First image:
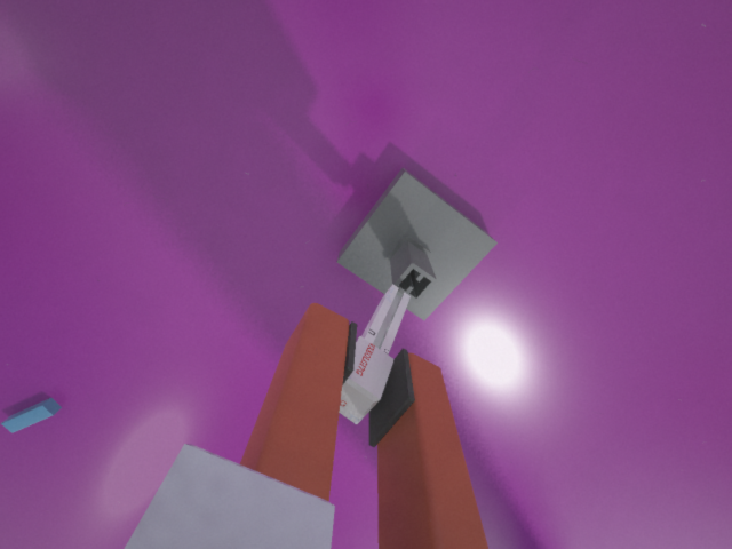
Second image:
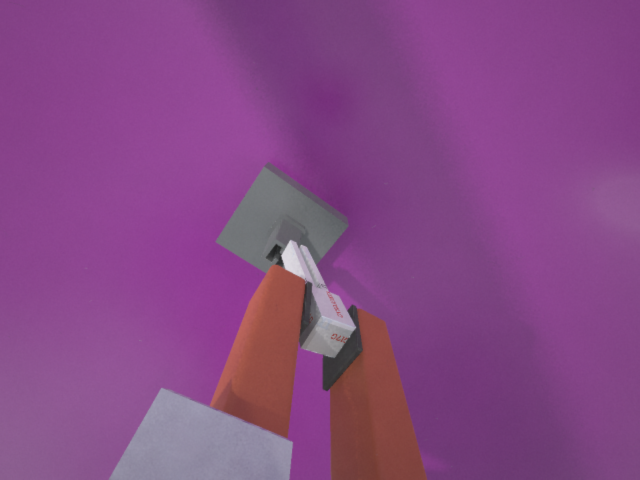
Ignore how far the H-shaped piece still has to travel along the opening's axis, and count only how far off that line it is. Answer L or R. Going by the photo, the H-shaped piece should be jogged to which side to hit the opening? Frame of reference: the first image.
R

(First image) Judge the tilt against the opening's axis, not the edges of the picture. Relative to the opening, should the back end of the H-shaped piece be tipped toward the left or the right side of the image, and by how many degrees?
Toward the right side, 15 degrees

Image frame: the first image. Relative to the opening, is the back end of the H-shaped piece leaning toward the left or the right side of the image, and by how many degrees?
Toward the left side, 15 degrees

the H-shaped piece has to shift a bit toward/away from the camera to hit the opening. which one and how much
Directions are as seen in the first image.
toward, 3.0 mm

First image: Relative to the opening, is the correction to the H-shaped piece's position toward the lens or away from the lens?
Toward the lens

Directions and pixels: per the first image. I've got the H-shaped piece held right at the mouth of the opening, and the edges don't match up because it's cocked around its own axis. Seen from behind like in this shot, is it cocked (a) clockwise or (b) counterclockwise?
b

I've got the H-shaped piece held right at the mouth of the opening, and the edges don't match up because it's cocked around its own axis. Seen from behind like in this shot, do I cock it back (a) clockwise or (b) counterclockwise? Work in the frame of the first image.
a
